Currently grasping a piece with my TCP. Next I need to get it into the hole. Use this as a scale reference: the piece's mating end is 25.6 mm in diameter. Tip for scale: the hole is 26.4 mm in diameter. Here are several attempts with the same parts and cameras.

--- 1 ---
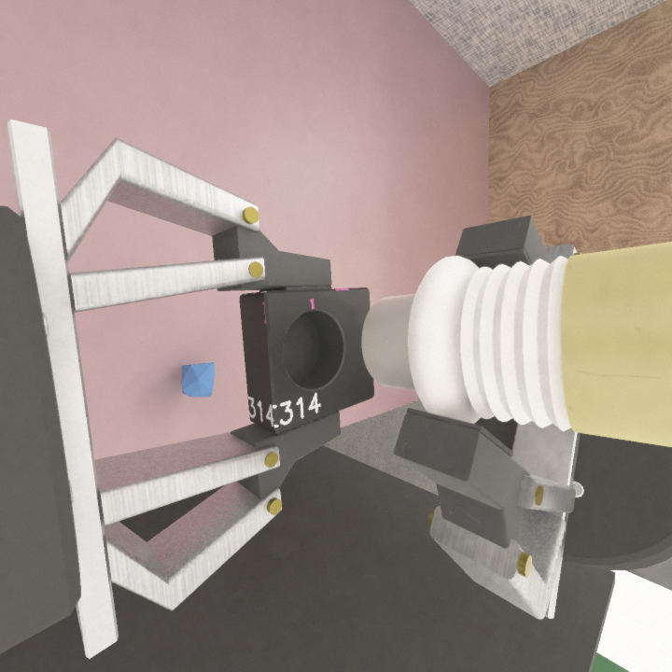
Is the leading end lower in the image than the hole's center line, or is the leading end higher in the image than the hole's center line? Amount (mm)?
Higher, 4.6 mm
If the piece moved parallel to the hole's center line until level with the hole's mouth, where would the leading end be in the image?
[328, 337]

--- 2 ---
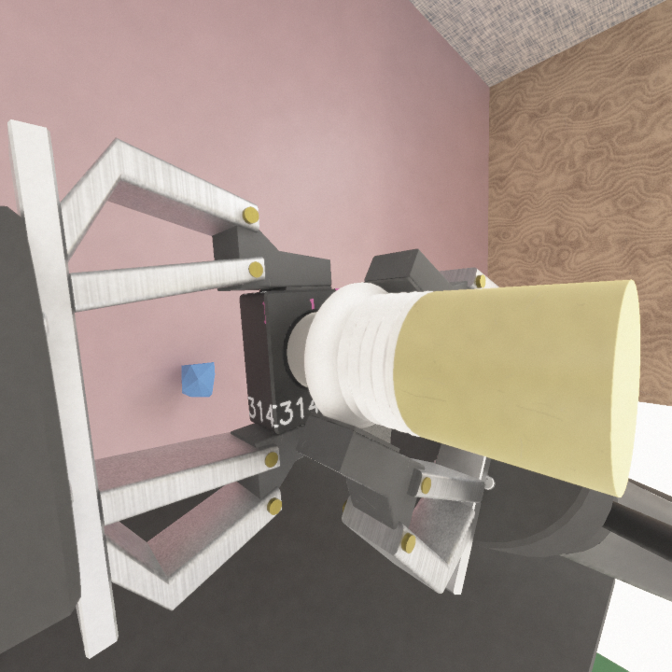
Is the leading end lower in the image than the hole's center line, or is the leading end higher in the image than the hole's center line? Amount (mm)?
0.0 mm
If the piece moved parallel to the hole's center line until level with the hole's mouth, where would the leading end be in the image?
[316, 350]

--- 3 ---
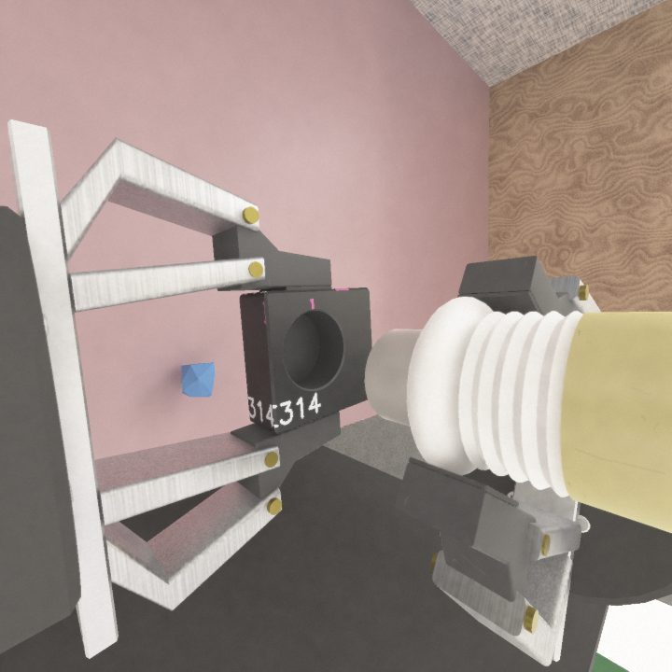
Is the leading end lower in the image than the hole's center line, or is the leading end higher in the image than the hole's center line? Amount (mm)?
Lower, 4.0 mm
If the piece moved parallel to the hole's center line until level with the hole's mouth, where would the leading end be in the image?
[328, 363]

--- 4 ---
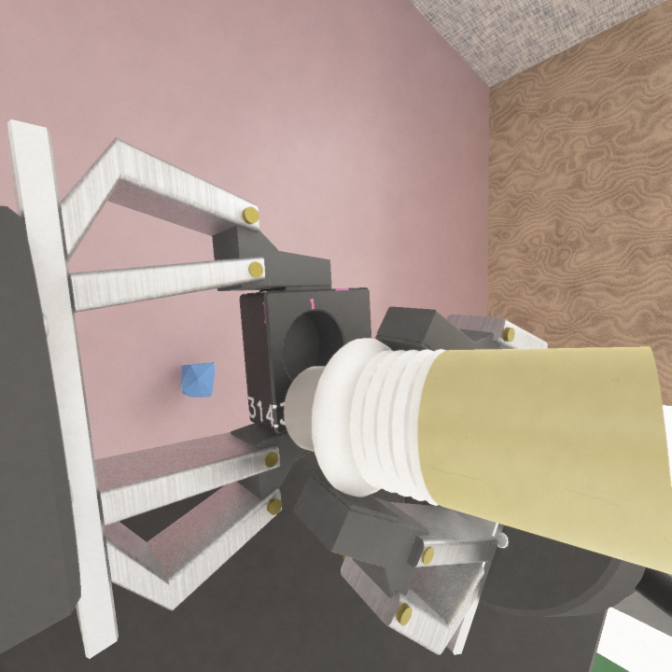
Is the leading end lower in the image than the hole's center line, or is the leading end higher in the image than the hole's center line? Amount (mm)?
Lower, 18.1 mm
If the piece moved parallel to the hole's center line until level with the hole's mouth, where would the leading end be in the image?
[304, 404]

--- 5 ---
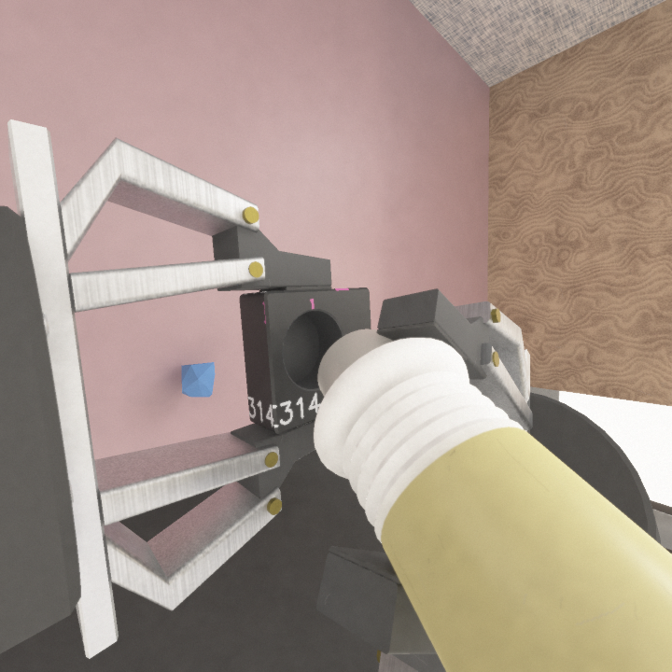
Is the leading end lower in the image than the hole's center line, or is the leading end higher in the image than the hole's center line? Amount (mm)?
Lower, 3.1 mm
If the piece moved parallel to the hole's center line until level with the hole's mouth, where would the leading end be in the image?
[316, 359]

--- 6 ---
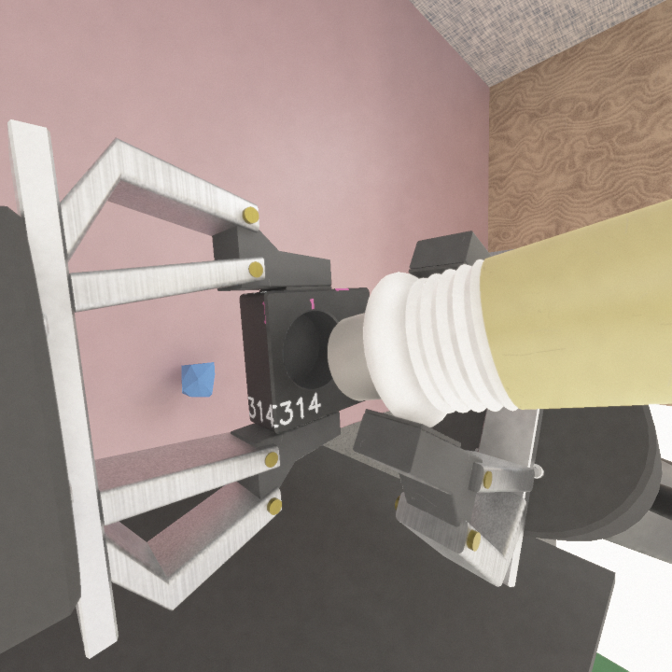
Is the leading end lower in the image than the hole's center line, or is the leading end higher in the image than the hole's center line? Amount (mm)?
Lower, 1.4 mm
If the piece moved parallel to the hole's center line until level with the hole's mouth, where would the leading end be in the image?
[323, 354]
